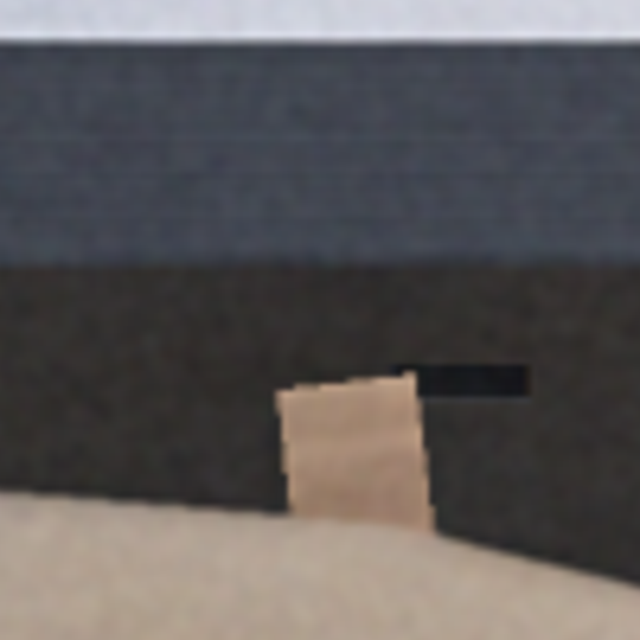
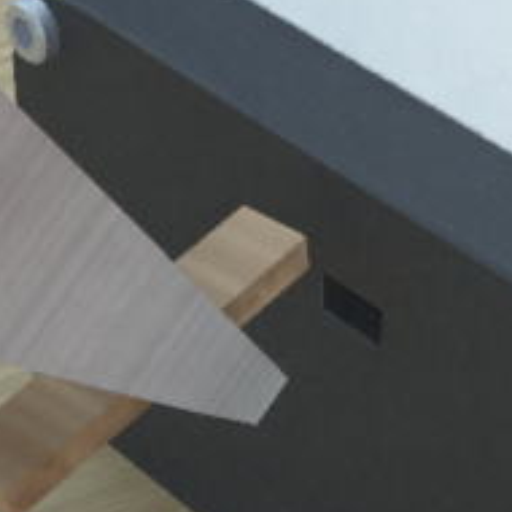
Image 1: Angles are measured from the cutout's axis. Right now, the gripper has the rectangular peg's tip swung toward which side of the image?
Left
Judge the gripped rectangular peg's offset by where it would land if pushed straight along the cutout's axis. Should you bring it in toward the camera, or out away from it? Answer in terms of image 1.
Out away from it
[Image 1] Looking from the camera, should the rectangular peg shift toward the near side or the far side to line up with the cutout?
Far side
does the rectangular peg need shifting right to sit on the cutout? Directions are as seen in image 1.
yes
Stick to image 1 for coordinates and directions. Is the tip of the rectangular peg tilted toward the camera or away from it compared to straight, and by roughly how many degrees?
Toward the camera, 8°
